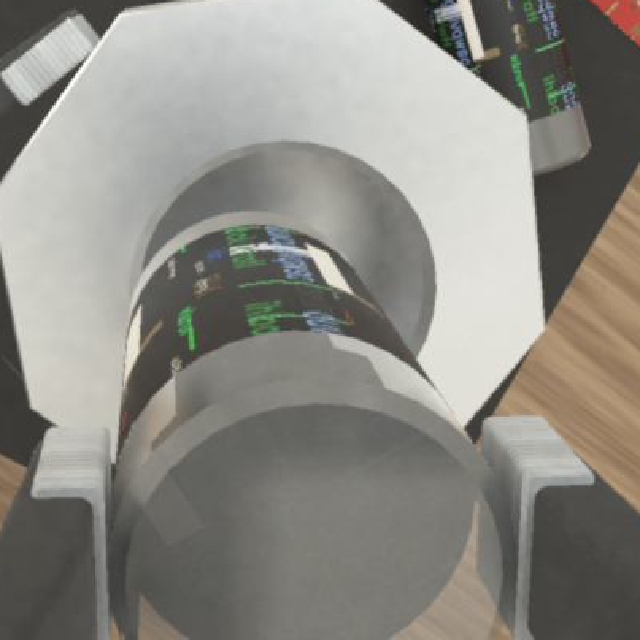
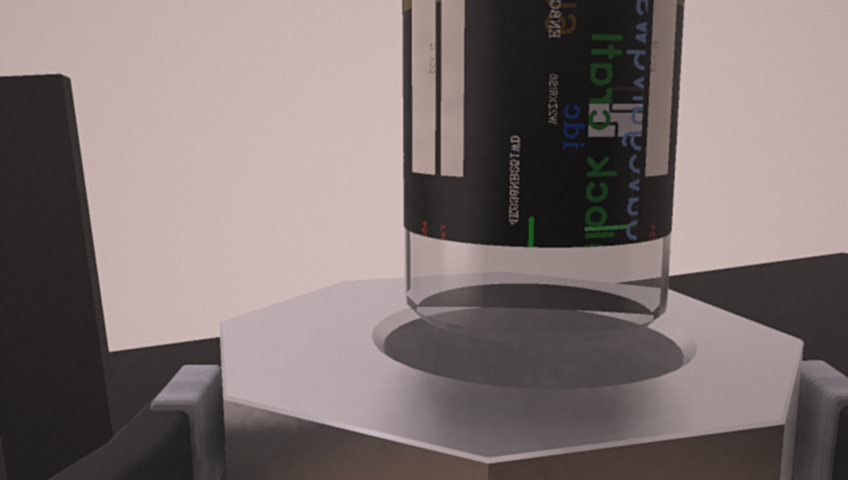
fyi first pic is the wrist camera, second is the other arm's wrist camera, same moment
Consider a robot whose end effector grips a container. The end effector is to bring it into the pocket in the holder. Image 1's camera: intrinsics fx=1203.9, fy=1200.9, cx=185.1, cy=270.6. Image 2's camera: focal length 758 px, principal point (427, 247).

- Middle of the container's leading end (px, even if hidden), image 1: (247, 326)
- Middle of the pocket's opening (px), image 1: (282, 294)
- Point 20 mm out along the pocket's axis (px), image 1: (294, 324)
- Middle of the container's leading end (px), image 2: (532, 308)
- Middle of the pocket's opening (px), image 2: (530, 332)
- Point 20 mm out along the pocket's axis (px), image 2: (532, 221)
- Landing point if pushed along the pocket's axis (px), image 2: (531, 346)
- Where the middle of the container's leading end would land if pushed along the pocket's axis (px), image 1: (245, 316)
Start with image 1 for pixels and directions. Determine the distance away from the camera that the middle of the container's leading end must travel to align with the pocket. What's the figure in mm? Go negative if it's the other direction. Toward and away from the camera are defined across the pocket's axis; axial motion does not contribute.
-1.9
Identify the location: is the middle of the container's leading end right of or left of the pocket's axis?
Left
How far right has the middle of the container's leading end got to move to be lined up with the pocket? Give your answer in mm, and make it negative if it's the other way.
7.8
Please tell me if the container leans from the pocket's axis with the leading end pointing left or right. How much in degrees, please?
0.0°
